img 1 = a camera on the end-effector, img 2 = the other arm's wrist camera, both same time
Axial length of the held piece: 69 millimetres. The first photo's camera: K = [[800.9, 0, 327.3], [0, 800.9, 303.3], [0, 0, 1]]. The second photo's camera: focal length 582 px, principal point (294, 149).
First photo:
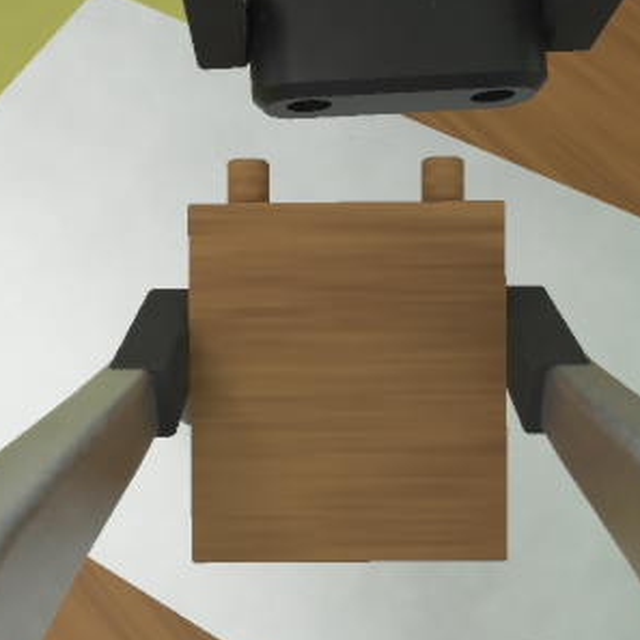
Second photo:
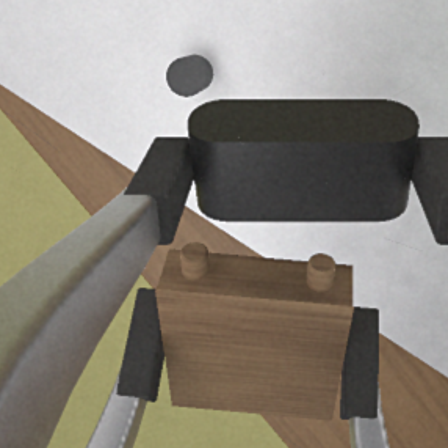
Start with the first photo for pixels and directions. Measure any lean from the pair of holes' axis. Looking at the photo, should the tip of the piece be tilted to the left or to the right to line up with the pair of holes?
To the left.
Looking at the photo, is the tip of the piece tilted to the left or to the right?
To the right.
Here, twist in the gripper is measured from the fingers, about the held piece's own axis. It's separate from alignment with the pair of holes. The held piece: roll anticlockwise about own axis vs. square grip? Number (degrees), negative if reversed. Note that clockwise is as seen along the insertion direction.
0
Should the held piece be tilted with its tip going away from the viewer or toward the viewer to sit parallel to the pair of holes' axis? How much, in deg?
2° away
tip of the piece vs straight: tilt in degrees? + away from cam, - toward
-2°
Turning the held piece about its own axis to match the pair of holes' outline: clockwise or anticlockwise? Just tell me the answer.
clockwise
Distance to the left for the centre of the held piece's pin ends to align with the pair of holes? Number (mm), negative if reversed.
-10.9
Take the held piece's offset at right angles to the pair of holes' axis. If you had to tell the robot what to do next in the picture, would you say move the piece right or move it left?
I'd say move it right.
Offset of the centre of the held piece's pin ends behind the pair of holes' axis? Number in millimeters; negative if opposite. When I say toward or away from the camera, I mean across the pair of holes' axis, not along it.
-7.9
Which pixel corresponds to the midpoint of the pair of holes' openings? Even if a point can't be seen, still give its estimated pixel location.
(401, 101)
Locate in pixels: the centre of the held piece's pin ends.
(345, 159)
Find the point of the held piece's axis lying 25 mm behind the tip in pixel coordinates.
(346, 301)
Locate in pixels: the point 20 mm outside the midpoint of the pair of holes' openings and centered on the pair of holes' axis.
(409, 207)
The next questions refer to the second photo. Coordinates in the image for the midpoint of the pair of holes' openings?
(302, 207)
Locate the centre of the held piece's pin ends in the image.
(258, 256)
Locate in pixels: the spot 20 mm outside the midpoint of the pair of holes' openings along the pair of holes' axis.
(301, 260)
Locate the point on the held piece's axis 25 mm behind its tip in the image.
(256, 313)
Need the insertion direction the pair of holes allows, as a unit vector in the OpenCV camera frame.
[0.00, -0.81, -0.59]
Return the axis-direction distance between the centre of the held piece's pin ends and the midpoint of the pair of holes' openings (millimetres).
11.7
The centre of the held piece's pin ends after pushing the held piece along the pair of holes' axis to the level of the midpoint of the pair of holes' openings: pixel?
(256, 224)
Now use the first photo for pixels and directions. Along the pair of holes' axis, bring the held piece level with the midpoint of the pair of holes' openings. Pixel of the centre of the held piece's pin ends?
(340, 94)
